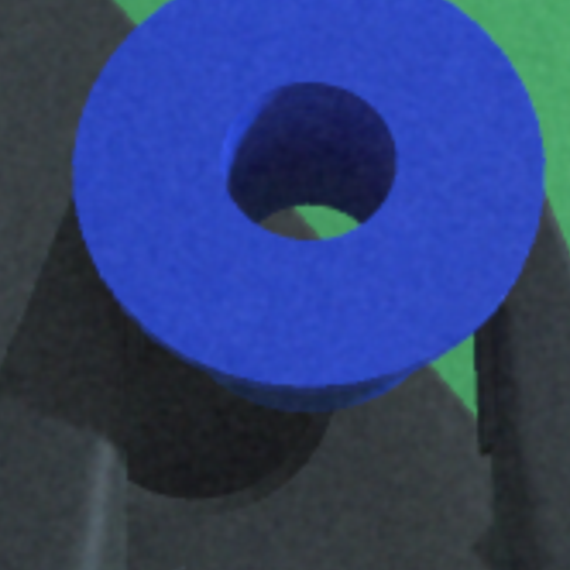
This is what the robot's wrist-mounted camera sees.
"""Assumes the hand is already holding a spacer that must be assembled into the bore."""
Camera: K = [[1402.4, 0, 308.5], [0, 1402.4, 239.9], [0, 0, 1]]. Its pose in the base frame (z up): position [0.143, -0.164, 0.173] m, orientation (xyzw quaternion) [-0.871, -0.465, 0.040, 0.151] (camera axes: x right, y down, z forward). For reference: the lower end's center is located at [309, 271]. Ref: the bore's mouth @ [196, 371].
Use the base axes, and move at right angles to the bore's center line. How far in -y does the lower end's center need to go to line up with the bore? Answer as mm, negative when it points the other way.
11

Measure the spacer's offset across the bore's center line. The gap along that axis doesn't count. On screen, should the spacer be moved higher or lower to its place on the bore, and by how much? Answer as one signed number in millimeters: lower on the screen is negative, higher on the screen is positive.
-4 mm

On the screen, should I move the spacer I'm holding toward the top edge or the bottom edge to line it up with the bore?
bottom

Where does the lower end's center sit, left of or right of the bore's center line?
right

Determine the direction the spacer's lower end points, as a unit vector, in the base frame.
[0.11, 0.01, -0.99]

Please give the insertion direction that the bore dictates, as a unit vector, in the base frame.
[0.00, 0.00, -1.00]

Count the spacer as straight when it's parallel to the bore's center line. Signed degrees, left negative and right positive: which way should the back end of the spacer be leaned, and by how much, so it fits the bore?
+4.0°

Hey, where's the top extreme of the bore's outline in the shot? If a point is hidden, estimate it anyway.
[199, 253]

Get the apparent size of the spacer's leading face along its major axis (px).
290

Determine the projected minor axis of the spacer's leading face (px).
269

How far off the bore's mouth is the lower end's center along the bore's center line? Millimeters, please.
Can't tell exactly when looking along the axis: roughly 22 to 38 mm. A look from the side would settle it.

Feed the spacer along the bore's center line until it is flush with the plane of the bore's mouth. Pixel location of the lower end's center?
[291, 339]
